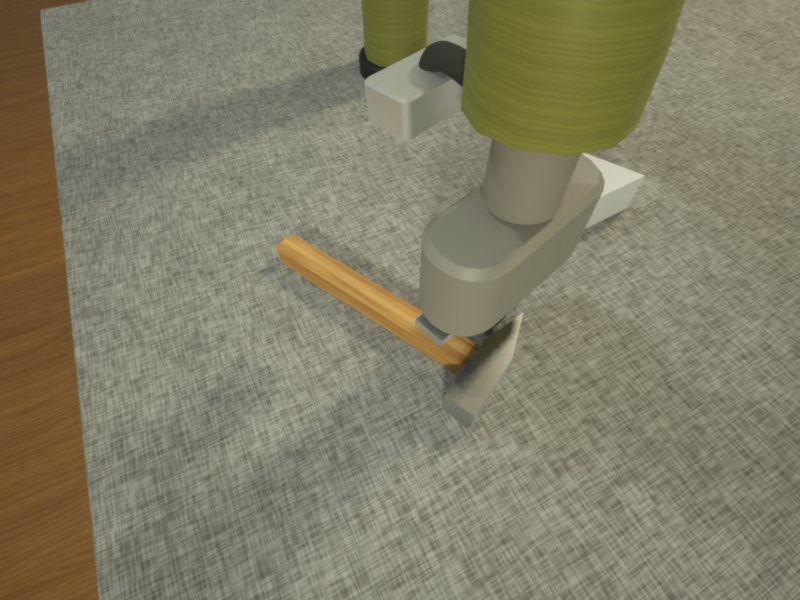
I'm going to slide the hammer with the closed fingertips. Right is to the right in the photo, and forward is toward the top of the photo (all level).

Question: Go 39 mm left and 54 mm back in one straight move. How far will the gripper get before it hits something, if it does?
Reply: About 18 mm
